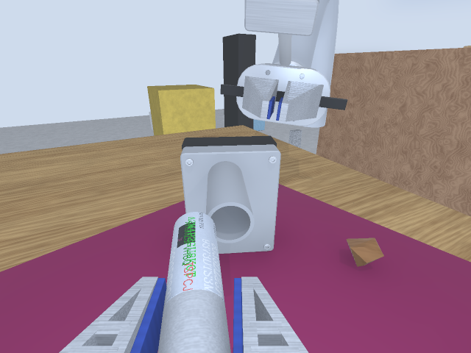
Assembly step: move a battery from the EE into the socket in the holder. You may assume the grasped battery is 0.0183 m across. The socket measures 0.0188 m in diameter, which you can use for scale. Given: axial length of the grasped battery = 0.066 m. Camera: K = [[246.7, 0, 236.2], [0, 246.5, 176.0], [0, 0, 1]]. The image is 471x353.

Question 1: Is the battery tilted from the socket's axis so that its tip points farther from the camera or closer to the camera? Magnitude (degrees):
0 deg
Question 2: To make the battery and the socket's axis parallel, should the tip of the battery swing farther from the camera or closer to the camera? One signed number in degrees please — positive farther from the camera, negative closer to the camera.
0
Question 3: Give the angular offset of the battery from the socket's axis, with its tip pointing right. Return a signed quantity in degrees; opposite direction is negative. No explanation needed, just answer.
-4
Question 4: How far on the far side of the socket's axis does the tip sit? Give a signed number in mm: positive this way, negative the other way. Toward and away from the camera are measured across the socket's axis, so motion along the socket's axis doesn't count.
2
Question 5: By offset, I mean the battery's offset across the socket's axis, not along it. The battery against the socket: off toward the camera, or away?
away
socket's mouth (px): (230, 223)
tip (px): (194, 228)
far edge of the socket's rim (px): (229, 240)
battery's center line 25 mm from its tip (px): (194, 271)
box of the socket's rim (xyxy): [209, 205, 250, 240]
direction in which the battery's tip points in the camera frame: [-0.15, -0.41, 0.90]
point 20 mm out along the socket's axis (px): (233, 254)
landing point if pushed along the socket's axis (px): (195, 226)
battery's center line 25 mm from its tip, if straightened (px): (190, 271)
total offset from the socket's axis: 16 mm
